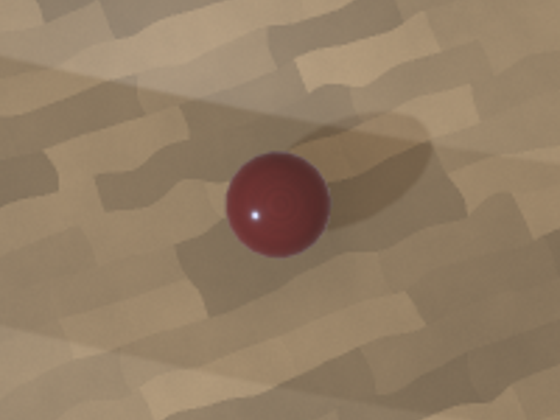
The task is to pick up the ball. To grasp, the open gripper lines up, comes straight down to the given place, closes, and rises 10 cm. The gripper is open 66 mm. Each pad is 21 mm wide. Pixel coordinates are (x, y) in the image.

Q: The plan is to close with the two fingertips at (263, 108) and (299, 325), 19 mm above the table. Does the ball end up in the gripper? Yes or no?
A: Yes
